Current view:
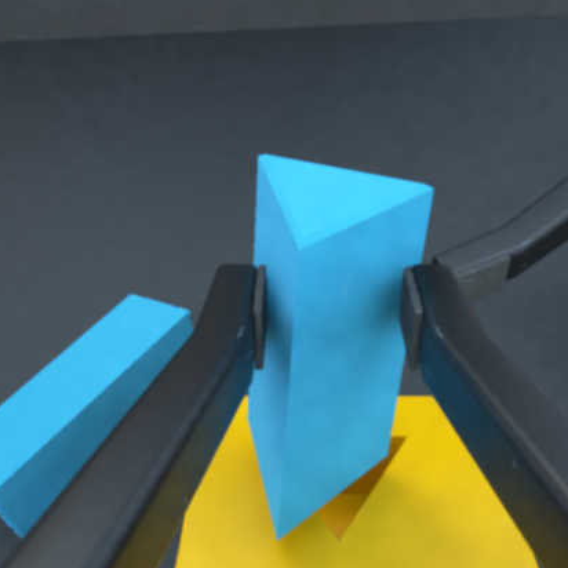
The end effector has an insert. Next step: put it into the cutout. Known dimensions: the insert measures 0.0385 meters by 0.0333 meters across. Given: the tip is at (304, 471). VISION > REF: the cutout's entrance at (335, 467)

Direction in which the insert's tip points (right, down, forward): [-0.07, 0.87, 0.49]
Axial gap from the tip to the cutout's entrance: 0.0046 m
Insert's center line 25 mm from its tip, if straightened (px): (304, 391)
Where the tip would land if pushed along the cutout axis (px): (304, 484)
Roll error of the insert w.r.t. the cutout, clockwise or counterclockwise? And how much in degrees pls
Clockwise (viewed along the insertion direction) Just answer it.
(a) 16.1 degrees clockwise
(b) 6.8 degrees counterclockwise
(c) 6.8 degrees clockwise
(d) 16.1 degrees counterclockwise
a
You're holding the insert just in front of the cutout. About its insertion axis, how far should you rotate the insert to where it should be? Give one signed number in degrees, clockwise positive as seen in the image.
-16.1°
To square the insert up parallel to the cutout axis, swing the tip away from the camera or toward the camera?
Toward
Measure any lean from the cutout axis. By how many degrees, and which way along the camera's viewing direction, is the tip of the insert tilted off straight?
5.0° away from the camera
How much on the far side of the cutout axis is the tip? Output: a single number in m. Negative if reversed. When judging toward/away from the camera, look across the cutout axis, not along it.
-0.0064
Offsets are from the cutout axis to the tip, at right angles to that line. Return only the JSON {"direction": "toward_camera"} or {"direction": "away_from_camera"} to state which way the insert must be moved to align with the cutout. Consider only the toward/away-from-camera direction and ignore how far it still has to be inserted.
{"direction": "away_from_camera"}
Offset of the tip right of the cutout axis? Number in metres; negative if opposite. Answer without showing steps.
-0.0080
